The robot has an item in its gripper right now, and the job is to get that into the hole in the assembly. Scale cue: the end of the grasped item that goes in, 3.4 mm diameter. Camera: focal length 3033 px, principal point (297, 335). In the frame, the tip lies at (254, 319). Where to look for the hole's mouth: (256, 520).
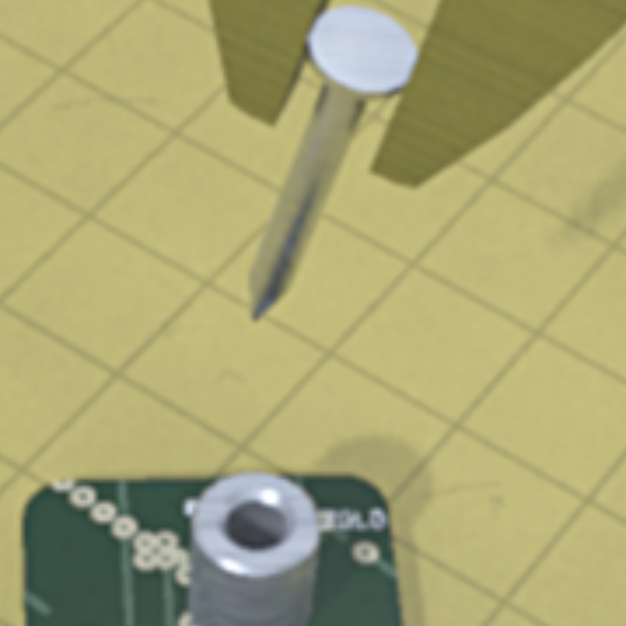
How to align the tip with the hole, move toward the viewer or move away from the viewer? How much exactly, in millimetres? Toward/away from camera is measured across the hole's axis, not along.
toward, 2.6 mm
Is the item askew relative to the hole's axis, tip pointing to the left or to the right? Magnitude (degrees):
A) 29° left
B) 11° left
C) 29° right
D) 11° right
B
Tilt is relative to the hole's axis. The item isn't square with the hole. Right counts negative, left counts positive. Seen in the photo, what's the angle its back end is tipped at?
-11°
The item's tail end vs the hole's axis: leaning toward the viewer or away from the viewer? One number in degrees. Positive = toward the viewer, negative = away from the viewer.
3
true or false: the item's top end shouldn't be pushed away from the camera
false
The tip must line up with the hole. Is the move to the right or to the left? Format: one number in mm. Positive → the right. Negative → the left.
1.4
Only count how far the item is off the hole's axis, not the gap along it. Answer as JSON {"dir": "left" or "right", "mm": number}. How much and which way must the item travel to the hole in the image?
{"dir": "right", "mm": 1.4}
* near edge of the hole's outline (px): (254, 545)
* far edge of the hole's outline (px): (258, 495)
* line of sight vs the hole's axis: 37°
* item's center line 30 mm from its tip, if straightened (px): (276, 30)
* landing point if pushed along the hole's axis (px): (240, 493)
